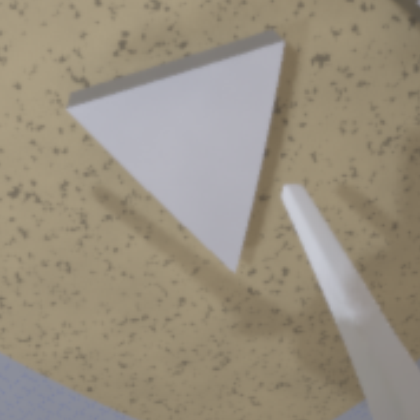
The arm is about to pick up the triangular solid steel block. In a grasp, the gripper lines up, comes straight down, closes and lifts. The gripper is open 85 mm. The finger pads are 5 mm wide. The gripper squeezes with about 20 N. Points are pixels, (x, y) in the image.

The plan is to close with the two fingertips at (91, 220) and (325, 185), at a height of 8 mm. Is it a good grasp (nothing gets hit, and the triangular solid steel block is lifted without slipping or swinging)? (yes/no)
no
